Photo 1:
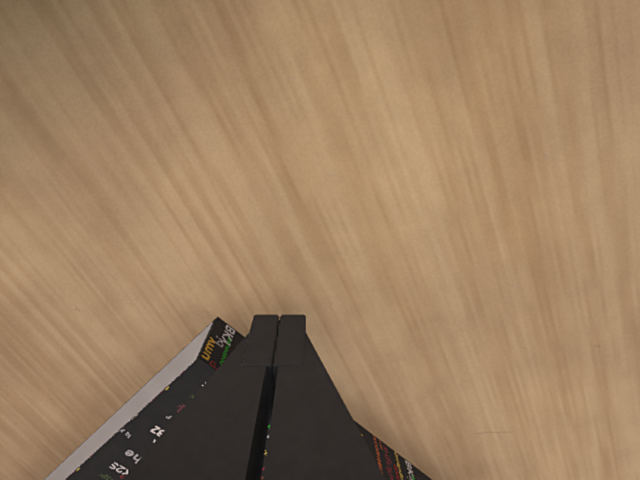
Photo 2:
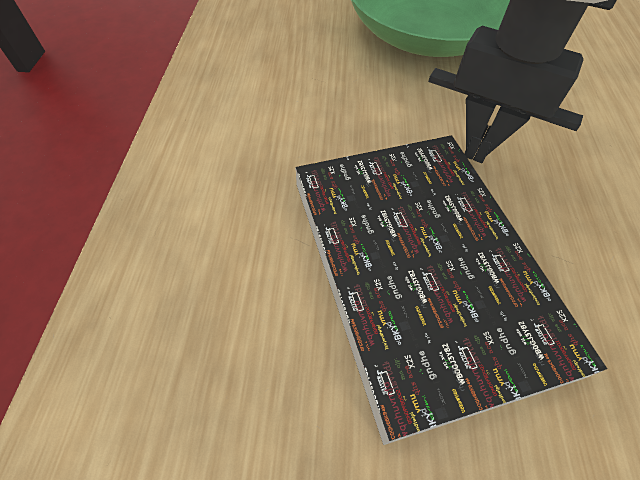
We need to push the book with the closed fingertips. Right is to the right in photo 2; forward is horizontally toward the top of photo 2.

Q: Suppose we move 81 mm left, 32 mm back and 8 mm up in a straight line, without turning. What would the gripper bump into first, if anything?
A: The book
